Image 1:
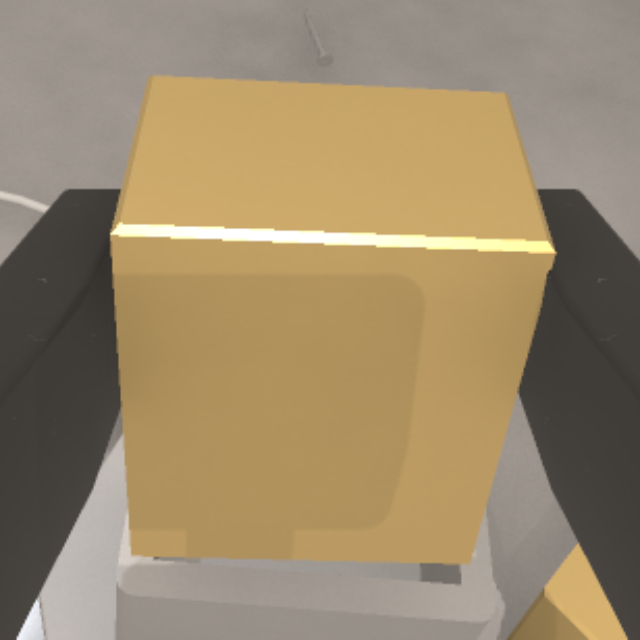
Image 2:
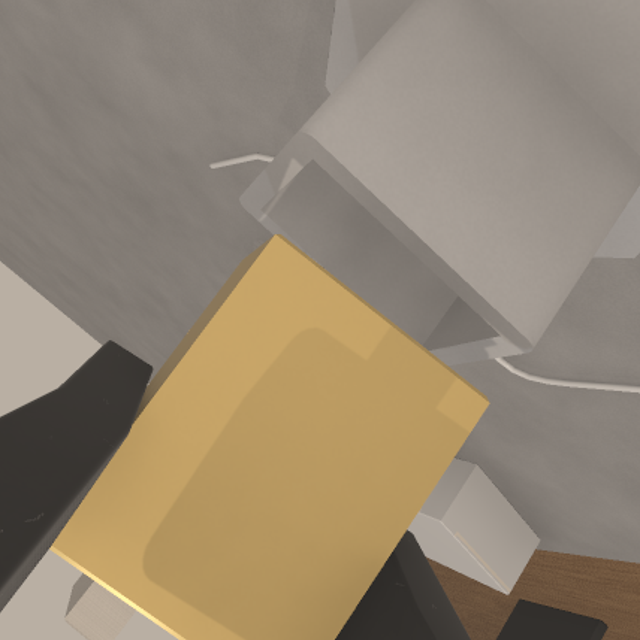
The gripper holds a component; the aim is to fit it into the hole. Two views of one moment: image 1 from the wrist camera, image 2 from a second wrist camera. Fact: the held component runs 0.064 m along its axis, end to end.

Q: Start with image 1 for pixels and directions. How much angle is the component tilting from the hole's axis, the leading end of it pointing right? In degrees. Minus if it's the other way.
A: 6

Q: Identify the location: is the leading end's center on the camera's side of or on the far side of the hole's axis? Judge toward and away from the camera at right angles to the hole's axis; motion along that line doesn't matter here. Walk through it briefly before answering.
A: Image 1: leading end at [301, 469], hole at [312, 477]
Image 2: leading end at [357, 321], hole at [371, 267]
Let g be the gap along the axis, d the offset away from image 1's camera, and s the offset to the right in image 1
s ≈ -1.9 mm
In image 1 it looks 0.7 mm out along the axis: 0.44 g + 0.9 d + 0.01 s = 0.7
In image 2 it looks 9.9 mm out along the axis: 0.89 g + 0.41 d - 0.21 s = 9.9
Solving: g = 13.3 mm, d = -5.7 mm
Answer: camera's side

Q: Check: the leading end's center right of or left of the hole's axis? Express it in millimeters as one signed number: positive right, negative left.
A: -1.9

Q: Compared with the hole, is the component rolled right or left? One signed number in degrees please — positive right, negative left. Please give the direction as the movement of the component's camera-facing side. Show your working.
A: Across its leading end, its midline runs from [151, 464] to [450, 473]
Matched to the hole, that would run from [151, 461] to [450, 476]
So it's rolled about 1° right
Answer: 1

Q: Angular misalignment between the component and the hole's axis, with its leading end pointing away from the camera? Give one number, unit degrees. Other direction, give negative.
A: -7

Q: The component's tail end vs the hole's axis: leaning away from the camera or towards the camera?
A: away
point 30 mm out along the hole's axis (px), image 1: [338, 384]
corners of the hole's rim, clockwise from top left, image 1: [179, 381], [447, 407], [461, 584], [153, 559]
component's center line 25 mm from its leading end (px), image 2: [283, 426]
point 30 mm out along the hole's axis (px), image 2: [285, 377]
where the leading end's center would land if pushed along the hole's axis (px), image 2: [395, 272]
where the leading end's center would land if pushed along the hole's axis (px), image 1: [291, 507]
